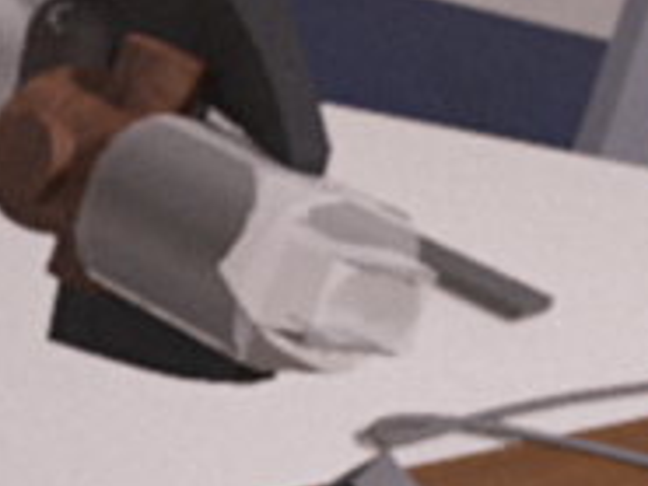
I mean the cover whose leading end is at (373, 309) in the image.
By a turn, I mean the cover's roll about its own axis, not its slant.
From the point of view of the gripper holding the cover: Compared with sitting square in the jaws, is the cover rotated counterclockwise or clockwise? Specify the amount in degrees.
9° counterclockwise
